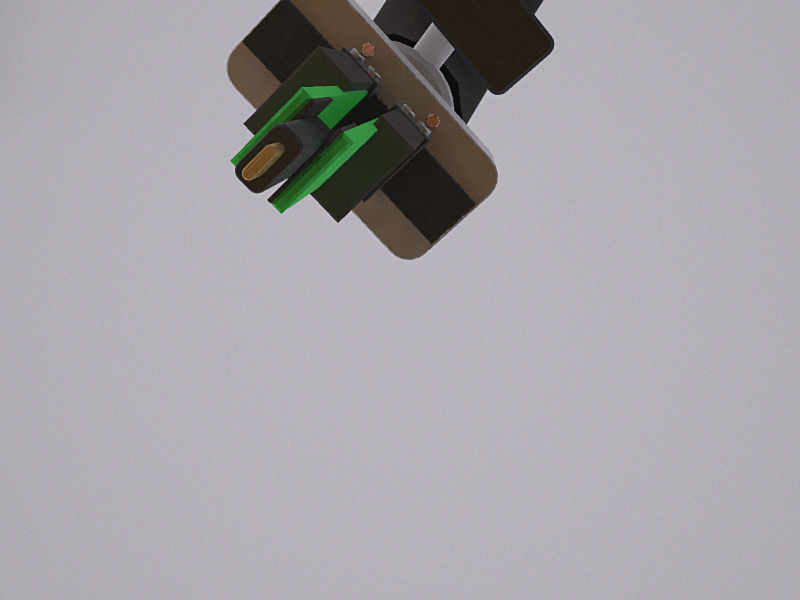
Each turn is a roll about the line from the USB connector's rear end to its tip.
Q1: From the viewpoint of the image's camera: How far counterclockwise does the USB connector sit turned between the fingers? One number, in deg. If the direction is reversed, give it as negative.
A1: 0
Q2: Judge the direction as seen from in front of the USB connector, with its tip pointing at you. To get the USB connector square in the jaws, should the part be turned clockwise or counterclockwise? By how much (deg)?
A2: 0°
